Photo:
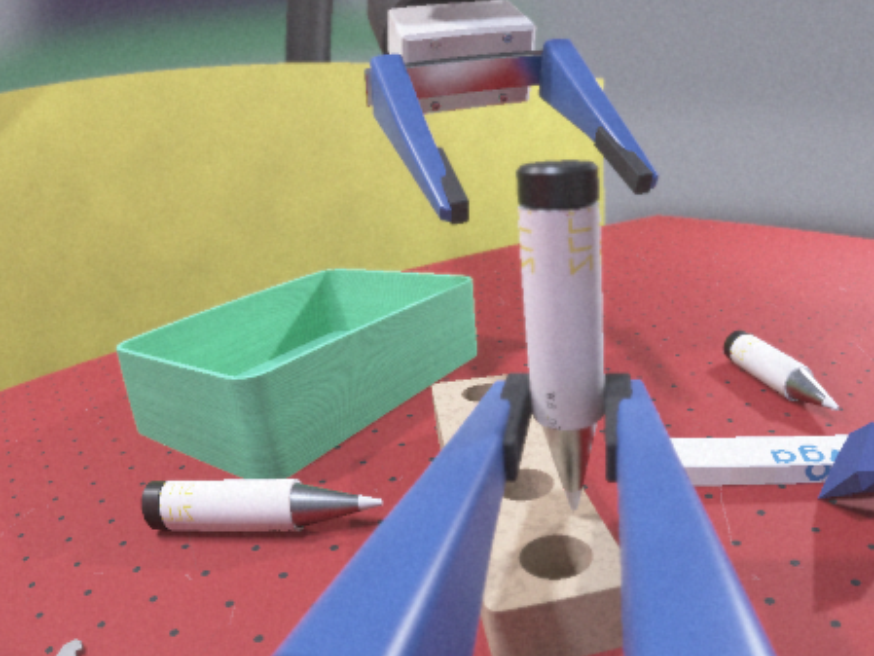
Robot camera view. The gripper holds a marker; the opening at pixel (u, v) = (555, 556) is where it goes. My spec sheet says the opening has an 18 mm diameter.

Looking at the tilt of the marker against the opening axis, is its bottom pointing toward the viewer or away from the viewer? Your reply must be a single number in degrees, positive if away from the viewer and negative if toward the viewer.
+3

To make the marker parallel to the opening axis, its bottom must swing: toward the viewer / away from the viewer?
Toward

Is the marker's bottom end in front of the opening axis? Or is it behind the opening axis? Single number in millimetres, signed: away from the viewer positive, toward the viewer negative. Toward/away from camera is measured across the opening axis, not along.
+16.9

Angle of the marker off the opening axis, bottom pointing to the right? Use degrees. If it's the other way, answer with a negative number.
+1

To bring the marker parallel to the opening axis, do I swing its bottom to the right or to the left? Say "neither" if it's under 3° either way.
neither

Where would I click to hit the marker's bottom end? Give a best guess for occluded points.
(574, 508)

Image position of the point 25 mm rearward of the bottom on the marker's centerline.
(569, 427)

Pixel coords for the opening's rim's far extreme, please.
(555, 534)

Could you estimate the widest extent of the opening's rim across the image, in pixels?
74

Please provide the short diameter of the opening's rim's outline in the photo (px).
45

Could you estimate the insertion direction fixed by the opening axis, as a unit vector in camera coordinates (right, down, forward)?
[0.01, 0.94, 0.34]

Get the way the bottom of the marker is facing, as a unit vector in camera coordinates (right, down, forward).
[0.03, 0.92, 0.40]

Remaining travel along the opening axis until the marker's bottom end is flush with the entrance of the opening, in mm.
2.5 mm

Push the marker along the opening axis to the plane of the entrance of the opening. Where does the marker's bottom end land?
(574, 516)

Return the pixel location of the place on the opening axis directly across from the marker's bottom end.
(555, 548)

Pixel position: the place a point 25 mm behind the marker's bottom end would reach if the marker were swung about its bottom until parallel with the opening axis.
(571, 424)
